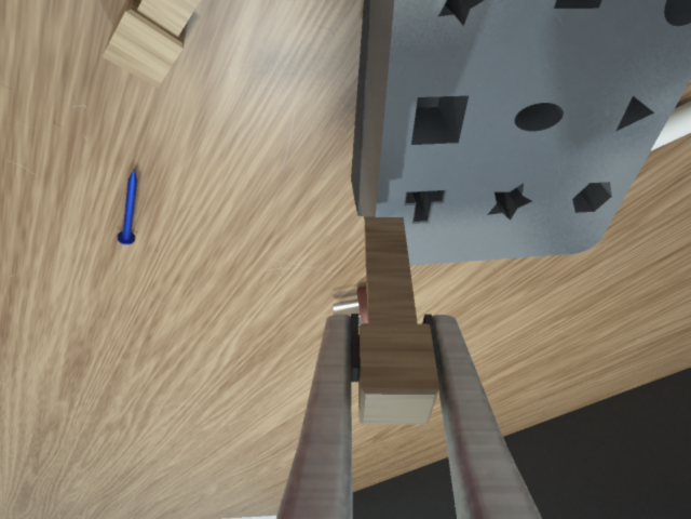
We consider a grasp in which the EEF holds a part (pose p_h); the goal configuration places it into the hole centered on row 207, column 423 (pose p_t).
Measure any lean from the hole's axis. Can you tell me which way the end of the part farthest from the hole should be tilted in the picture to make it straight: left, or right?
Right
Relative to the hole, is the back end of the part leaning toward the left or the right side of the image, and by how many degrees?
Toward the left side, 7.2 degrees
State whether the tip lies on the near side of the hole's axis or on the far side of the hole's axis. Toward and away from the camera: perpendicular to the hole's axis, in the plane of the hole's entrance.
Near side
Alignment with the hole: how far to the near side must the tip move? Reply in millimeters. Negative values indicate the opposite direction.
-6.5
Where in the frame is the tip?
(382, 231)
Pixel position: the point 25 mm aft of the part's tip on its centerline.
(387, 286)
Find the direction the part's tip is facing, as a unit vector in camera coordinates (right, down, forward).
[0.00, -0.72, 0.69]
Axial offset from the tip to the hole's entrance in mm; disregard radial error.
12.2 mm
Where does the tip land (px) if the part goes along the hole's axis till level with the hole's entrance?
(376, 209)
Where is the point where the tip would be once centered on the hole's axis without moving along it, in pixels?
(431, 229)
